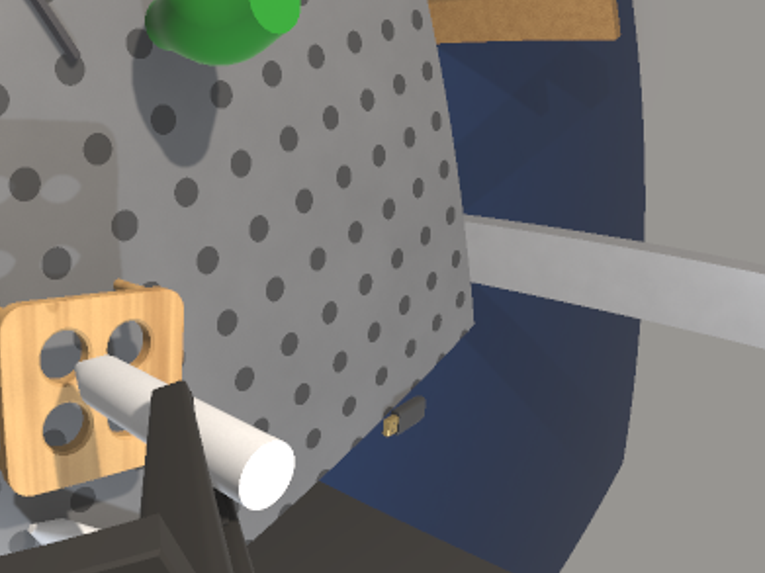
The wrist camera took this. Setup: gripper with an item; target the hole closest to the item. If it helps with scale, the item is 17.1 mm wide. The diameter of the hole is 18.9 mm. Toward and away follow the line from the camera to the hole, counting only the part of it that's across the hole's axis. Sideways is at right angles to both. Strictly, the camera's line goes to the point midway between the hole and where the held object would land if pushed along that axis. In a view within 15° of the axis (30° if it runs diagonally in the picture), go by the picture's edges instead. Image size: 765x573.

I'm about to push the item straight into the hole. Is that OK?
Not yet. Shift the item 1 mm to the far side. Then push it straight in.
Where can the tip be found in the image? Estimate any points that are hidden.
x=80, y=368
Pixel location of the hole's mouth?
x=66, y=357
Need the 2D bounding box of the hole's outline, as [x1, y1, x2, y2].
[41, 330, 89, 384]
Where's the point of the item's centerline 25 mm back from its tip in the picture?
x=119, y=391
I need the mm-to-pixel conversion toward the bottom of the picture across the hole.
2.9
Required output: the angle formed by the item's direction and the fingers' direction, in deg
35°
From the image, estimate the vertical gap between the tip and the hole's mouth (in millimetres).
12 mm
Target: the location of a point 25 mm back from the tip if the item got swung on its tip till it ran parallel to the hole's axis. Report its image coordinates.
x=119, y=391
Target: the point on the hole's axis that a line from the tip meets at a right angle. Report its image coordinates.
x=82, y=367
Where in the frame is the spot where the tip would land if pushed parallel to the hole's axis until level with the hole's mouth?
x=63, y=358
